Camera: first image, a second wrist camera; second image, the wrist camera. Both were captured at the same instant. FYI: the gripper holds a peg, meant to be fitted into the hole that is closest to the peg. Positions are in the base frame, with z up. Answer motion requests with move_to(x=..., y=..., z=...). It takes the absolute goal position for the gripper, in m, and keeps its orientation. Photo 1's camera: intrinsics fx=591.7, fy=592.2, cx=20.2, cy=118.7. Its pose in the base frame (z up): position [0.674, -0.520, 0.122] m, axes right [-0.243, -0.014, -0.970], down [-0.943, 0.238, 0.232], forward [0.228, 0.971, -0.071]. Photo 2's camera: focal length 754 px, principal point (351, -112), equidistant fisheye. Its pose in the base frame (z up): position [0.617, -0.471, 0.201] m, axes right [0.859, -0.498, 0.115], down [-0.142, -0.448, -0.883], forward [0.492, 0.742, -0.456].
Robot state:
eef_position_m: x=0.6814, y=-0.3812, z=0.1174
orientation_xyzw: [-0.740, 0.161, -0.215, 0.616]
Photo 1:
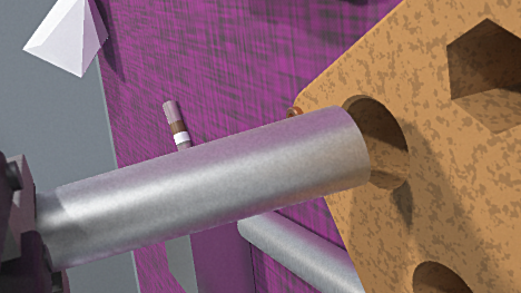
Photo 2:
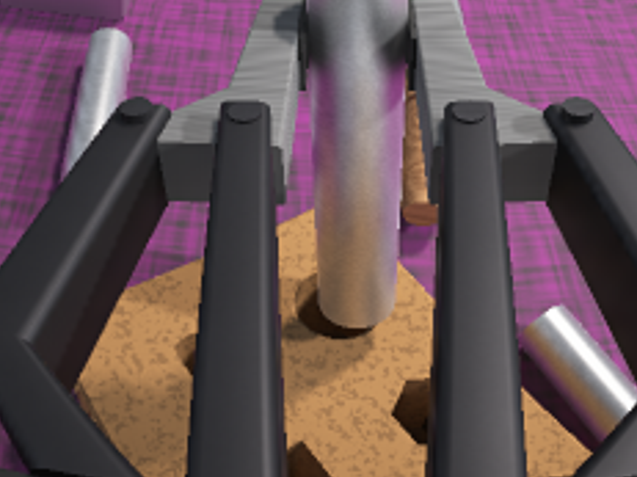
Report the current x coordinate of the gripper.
0.6814 m
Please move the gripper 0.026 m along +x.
move_to(x=0.7074, y=-0.3812, z=0.1174)
